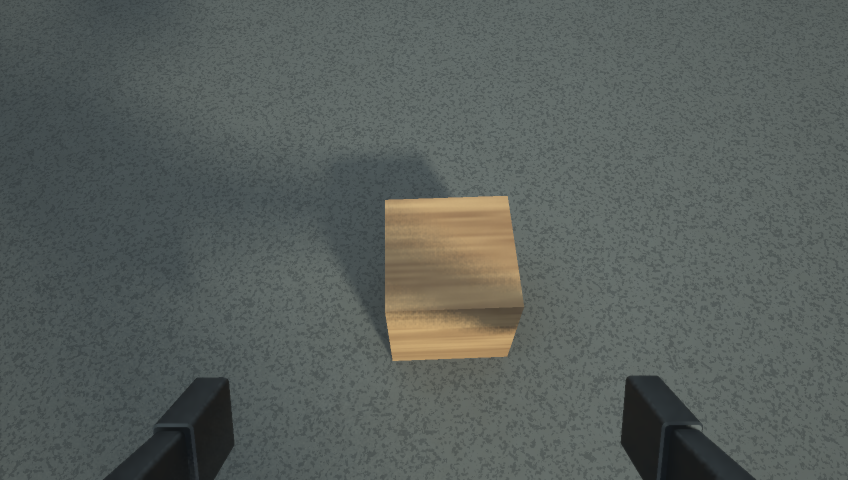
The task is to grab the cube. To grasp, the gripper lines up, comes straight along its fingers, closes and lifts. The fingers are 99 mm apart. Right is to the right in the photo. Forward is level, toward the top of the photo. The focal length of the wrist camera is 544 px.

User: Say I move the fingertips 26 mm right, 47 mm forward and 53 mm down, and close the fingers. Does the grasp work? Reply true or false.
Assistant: true

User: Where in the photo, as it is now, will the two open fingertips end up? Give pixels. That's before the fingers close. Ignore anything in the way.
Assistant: (365, 323) and (624, 322)

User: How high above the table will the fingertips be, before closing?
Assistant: 16 mm

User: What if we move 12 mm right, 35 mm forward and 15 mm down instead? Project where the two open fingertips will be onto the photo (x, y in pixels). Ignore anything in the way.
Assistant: (308, 313) and (625, 312)
